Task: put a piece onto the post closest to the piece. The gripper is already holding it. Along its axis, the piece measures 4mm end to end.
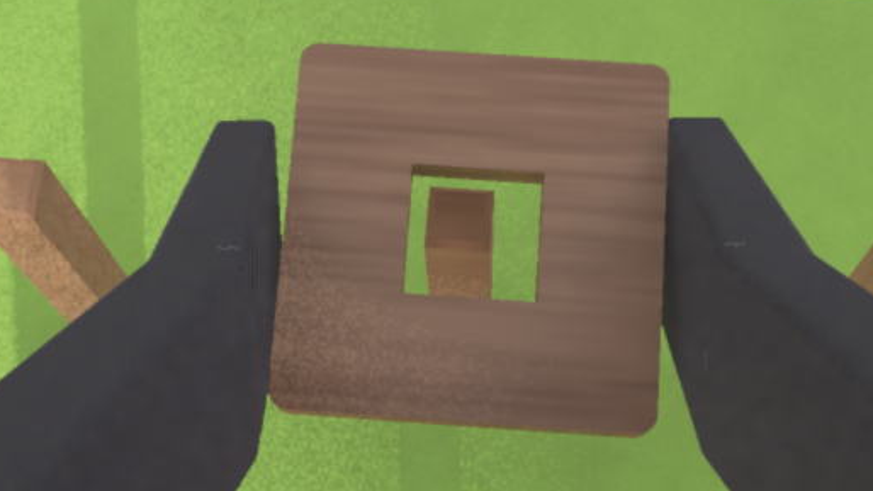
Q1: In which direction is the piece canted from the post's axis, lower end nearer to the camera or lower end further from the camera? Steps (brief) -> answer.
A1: If it were straight, the piece would be seen about 20° from end-on
It's seen about 14° from end-on
Its top leans 20 - 14 = 6° nearer to the camera, so its lower end points further from the camera
So: Further
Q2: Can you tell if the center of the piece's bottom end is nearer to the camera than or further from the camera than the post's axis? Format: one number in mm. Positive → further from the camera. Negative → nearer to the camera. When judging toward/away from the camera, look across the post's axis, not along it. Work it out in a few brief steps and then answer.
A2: Lower end at (473, 242), post at (459, 216)
Gap along the axis ≈ 6.6 mm
Pushed straight on, it lands at (473, 264)
Its miss has a component of 48.8 px nearer to the camera
Scale that way ≈ 8.93 px/mm
Offset = 48.8 / 8.93 = 5.5 mm
So: -5.5
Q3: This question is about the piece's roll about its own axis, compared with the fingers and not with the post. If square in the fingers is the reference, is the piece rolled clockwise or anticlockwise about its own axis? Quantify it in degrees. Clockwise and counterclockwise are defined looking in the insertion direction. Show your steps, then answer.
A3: Across its lower end, its midline runs from (289, 230) to (657, 254)
Square in the fingers, that would run from (288, 244) to (657, 240)
So it's rolled about 5° clockwise
So: Clockwise, 5°
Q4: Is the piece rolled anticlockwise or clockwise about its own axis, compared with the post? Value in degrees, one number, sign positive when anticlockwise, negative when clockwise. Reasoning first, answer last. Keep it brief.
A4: Across its lower end, its midline runs from (289, 230) to (657, 254)
Matched to the post, that would run from (289, 227) to (657, 257)
So it's rolled about 1° anticlockwise
So: 1
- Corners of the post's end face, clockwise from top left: (435, 190), (486, 193), (483, 242), (431, 238)
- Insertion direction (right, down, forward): [0.03, 0.33, 0.94]
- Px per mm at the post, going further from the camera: 8.8
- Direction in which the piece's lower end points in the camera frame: [0.00, 0.22, 0.98]
